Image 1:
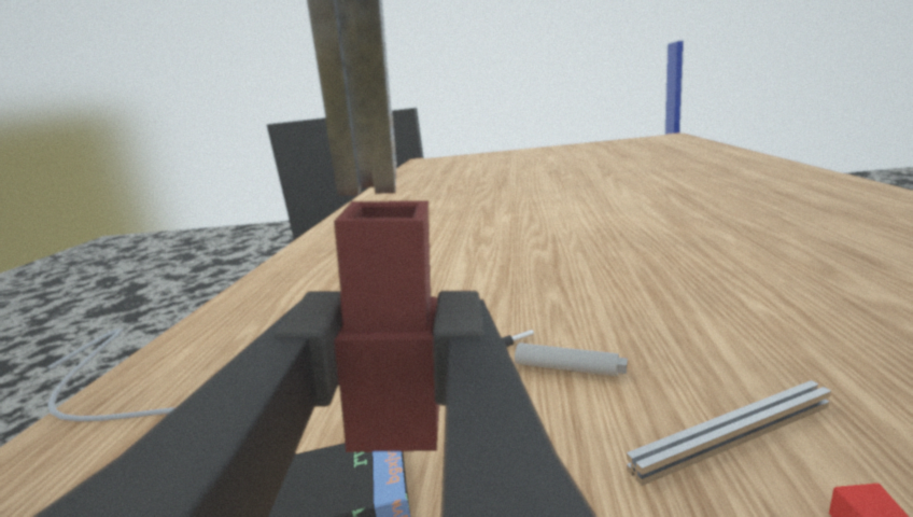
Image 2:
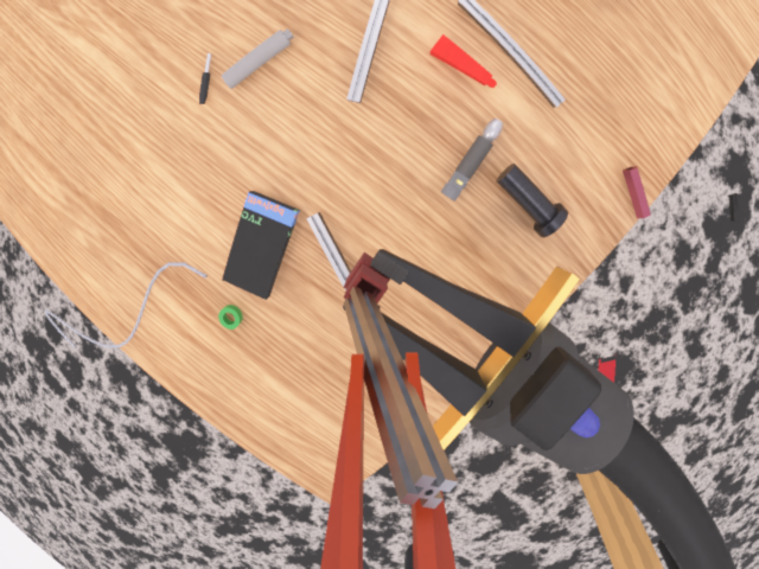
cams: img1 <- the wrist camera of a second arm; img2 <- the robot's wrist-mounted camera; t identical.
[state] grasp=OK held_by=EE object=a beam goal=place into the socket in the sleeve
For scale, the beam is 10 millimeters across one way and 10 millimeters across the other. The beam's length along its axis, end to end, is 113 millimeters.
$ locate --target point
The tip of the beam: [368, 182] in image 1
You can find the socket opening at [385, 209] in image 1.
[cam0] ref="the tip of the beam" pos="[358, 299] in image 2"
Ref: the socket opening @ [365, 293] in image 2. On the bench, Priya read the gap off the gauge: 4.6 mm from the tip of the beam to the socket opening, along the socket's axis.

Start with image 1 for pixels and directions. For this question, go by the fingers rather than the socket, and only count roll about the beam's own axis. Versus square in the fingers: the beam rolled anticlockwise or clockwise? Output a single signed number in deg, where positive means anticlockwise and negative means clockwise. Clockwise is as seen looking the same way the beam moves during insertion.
-30.3
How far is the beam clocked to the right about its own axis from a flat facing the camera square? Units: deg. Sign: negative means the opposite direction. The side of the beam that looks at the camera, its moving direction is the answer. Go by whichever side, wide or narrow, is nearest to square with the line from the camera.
-6.1
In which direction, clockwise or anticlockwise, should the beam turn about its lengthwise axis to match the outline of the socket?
clockwise
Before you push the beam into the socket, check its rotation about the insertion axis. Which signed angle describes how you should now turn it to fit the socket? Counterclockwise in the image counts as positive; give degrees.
-5.4°
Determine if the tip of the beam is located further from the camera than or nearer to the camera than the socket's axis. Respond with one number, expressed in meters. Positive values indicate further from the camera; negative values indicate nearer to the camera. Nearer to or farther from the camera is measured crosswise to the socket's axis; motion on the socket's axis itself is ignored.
+0.0023
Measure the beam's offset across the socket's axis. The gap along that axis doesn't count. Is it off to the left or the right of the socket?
left
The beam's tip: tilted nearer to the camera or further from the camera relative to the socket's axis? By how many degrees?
13.3° further
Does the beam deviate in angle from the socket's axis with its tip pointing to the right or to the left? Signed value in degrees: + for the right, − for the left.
+2.4
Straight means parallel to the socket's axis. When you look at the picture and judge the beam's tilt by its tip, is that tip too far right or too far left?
The tip is too far right.
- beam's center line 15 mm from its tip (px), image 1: [358, 98]
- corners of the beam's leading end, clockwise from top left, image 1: [343, 173], [396, 171], [396, 193], [337, 196]
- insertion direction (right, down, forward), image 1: [0.00, 0.94, 0.34]
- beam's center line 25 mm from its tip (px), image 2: [366, 323]
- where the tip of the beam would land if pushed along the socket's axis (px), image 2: [358, 296]
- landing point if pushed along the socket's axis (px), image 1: [370, 207]
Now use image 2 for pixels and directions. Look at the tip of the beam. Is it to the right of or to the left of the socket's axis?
left
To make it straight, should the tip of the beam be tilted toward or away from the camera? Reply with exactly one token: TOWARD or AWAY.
AWAY
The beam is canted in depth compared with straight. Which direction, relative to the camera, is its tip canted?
Toward the camera
